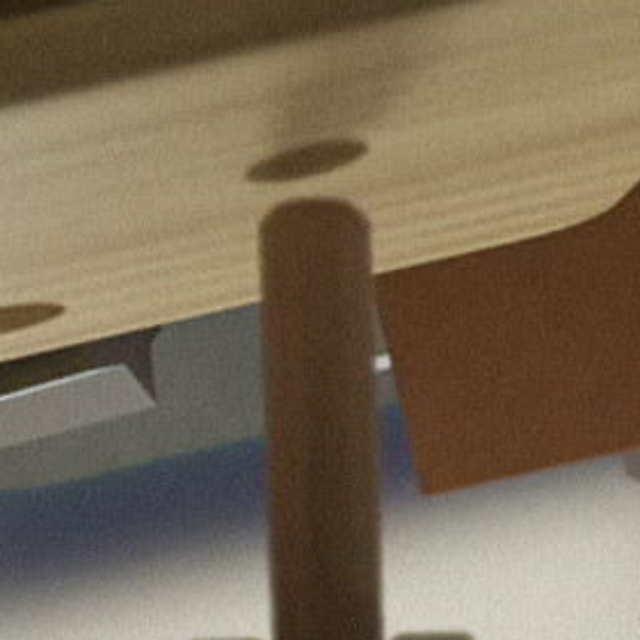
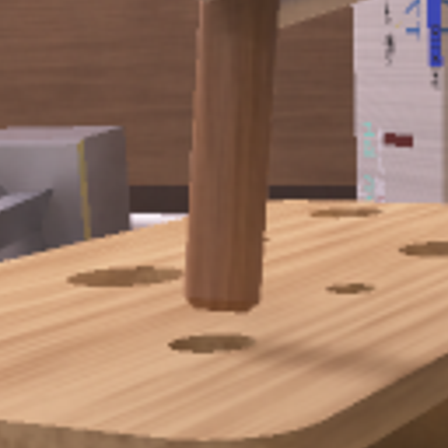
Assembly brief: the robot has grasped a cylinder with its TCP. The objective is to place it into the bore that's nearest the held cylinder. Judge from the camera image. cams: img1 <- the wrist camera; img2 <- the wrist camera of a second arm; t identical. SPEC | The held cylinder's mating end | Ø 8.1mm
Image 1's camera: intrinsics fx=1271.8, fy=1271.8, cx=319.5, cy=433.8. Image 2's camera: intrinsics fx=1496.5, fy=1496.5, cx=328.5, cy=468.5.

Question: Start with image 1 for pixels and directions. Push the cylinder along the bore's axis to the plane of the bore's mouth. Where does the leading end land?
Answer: (302, 159)
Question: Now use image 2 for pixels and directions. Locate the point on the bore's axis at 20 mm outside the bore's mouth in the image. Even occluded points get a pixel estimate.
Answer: (201, 151)
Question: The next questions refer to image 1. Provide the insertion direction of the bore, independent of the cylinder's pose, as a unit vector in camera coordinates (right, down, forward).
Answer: [-0.23, -0.97, 0.04]
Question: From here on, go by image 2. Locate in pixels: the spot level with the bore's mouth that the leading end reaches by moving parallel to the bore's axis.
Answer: (223, 343)
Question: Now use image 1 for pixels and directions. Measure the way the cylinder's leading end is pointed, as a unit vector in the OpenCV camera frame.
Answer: [-0.03, -1.00, 0.05]
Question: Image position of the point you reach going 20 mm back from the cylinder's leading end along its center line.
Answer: (322, 485)
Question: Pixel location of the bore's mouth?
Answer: (306, 162)
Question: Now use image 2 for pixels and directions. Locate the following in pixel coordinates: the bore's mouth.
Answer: (212, 343)
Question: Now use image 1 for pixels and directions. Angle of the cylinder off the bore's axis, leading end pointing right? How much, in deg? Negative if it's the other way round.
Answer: +11
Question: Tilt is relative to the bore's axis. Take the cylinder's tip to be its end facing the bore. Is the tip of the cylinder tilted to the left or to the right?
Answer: The tip is tilted to the right.
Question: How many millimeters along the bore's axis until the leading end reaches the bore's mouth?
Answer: 3.5 mm
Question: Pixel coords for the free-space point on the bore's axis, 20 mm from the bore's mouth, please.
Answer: (368, 430)
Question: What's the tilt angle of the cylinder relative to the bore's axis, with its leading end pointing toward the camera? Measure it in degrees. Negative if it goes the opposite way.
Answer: -1
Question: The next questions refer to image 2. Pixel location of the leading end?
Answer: (221, 310)
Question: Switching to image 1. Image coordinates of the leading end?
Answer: (313, 206)
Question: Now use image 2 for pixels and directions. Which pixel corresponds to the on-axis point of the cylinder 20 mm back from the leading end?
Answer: (233, 117)
